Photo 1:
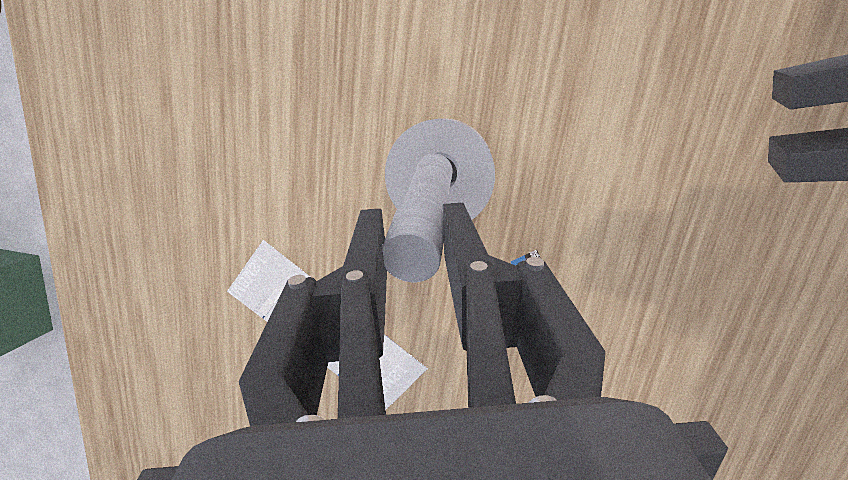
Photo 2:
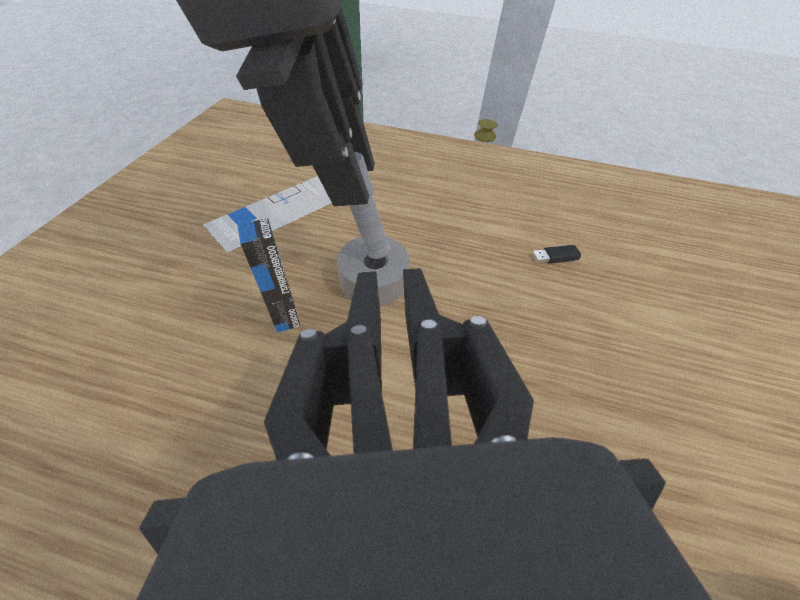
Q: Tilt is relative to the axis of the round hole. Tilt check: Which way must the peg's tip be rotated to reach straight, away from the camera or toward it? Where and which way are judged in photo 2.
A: The tip must be rotated 4° away from the camera.

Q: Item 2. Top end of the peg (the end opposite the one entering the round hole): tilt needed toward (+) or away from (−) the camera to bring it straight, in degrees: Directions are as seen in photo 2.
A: 4°

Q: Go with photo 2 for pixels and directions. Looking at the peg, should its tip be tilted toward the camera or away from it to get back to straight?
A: away

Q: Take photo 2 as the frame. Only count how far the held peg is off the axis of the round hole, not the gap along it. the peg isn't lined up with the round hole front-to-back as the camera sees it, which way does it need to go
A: forward, toward the camera

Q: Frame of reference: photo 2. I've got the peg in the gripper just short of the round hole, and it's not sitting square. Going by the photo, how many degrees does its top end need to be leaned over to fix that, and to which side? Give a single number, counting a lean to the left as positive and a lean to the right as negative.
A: -15°

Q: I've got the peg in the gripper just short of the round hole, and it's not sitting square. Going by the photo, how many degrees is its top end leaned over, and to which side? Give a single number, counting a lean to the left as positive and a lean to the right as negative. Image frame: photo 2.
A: 15°

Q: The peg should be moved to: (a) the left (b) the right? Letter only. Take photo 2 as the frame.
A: a

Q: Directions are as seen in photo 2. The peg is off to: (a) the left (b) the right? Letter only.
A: b
